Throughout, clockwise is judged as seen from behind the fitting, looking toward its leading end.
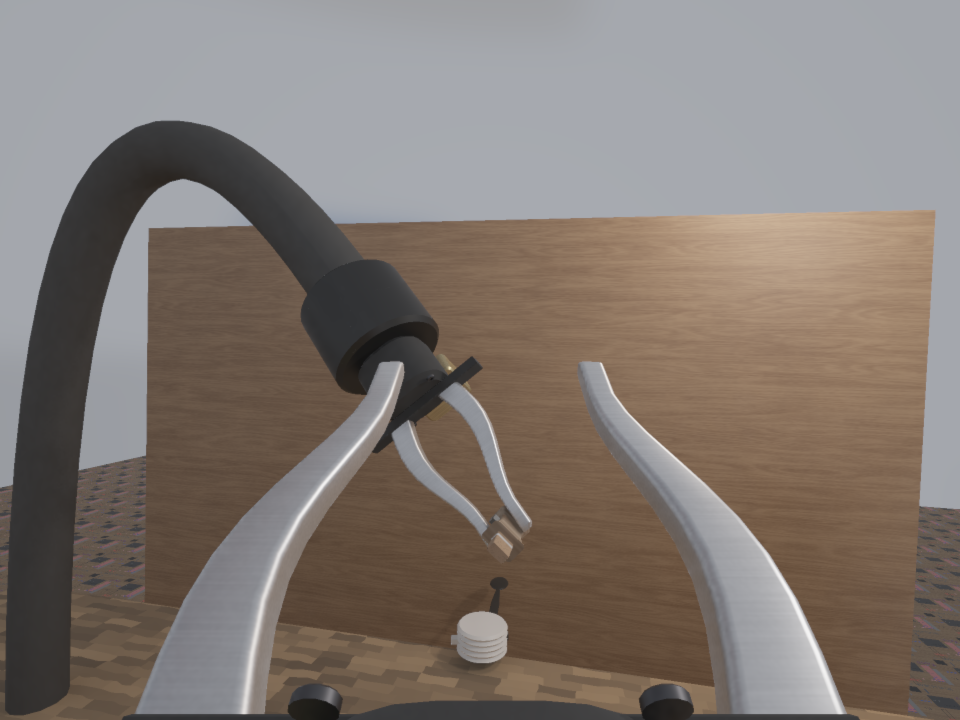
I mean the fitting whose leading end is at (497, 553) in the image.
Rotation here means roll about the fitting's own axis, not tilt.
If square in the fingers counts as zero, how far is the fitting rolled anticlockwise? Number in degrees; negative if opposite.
-8
